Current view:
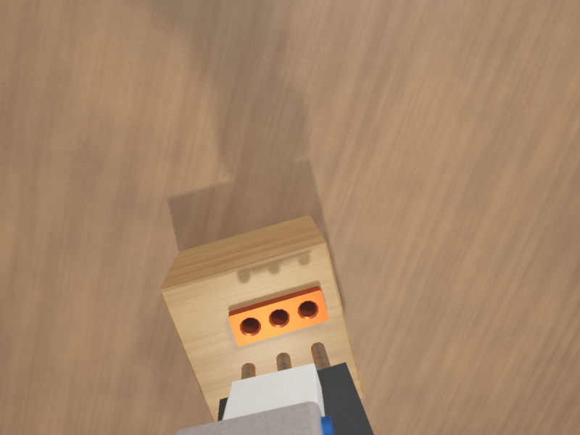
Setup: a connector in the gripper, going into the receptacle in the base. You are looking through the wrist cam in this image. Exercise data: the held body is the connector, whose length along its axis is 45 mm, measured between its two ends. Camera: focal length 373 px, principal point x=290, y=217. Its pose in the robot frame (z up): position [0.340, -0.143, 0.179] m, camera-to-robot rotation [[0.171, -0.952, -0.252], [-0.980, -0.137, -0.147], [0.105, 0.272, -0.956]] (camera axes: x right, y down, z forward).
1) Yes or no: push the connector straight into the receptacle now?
Yes. It's lined up and straight, so slide it straight in.

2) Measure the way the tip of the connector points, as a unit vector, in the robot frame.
[0.00, 0.00, -1.00]

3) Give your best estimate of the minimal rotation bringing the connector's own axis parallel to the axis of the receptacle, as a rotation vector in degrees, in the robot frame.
[0, 0, 0]

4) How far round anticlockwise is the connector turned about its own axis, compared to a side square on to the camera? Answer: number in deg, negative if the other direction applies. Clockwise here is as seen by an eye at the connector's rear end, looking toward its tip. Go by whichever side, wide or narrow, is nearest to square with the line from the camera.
8

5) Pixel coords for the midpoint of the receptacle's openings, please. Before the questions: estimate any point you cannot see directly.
x=279, y=318

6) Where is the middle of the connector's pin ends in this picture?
x=283, y=358

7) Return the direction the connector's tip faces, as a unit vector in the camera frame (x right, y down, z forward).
[-0.11, -0.27, 0.96]

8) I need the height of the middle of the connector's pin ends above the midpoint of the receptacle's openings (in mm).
25.6

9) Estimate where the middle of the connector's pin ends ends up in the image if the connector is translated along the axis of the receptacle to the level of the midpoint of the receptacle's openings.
x=277, y=317
